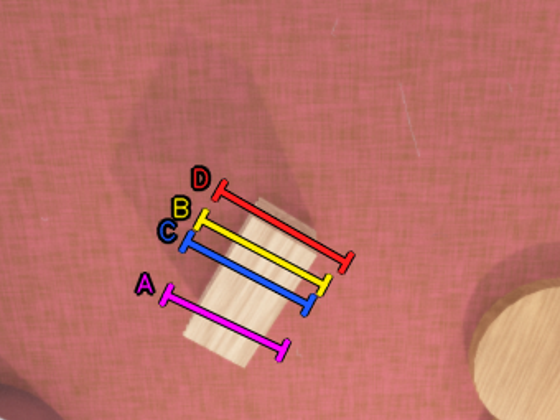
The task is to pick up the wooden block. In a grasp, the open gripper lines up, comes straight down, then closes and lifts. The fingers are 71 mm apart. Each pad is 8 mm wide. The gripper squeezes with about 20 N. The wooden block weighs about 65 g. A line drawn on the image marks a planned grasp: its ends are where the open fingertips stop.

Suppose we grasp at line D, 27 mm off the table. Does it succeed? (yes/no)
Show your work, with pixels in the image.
Open fingertips: (219, 190) and (346, 262)
Way in: clear.
The fingers overlap it by 19 mm from their tips.
Width at the pads: 34 mm
Once gripped, the pads press on it head-on.
Weight: about 65 g
Center of mass: (252, 280), 34 mm horizontally from the middle of where it's gripped
The pads can hold that.
Answer: yes
